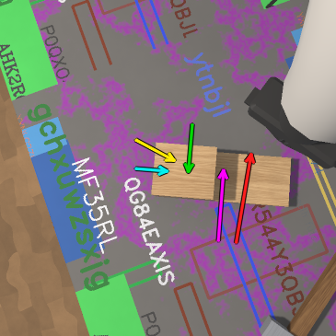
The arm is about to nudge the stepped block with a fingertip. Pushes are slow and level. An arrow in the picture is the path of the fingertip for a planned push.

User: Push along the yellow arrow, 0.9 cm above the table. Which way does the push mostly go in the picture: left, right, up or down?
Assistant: right

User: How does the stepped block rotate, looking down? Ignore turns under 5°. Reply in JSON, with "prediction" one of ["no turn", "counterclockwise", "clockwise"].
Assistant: {"prediction": "no turn"}
